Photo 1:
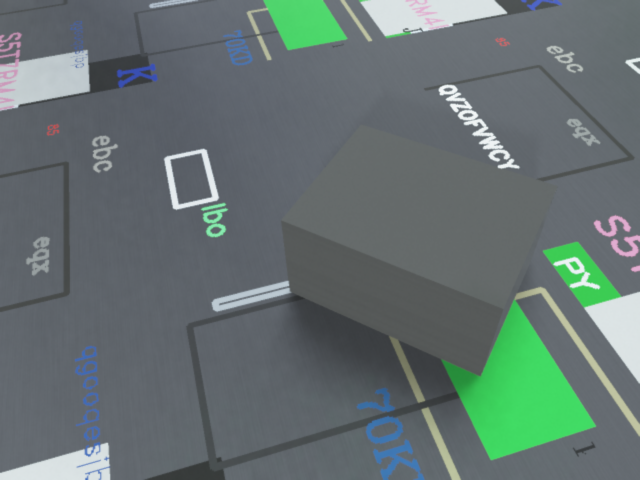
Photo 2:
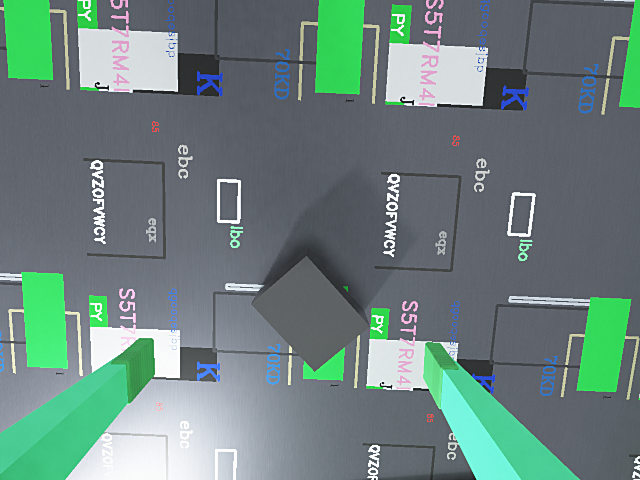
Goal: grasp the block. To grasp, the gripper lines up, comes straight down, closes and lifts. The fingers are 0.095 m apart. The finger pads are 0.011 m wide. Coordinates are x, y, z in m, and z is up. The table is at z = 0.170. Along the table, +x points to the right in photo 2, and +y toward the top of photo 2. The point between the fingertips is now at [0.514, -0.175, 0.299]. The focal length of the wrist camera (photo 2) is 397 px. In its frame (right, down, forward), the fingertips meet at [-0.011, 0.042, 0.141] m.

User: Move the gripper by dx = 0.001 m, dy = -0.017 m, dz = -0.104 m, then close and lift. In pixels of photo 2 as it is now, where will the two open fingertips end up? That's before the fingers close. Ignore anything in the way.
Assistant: [228, 308] and [381, 310]

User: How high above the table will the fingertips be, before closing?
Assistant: 0.025 m

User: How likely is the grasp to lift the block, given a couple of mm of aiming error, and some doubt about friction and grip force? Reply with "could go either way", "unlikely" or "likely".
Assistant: likely

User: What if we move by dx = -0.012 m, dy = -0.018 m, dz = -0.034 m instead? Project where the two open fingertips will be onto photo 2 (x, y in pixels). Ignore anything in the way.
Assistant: [162, 362] and [376, 365]

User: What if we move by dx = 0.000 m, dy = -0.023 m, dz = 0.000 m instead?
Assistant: [159, 416] and [421, 420]

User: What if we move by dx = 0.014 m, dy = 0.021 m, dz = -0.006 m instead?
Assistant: [197, 293] and [460, 297]

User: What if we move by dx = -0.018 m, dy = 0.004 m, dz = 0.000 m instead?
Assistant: [104, 345] and [374, 349]

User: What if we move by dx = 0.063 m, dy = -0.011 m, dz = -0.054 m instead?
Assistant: [329, 329] and [522, 332]

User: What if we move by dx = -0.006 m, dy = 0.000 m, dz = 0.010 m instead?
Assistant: [123, 370] and [413, 374]
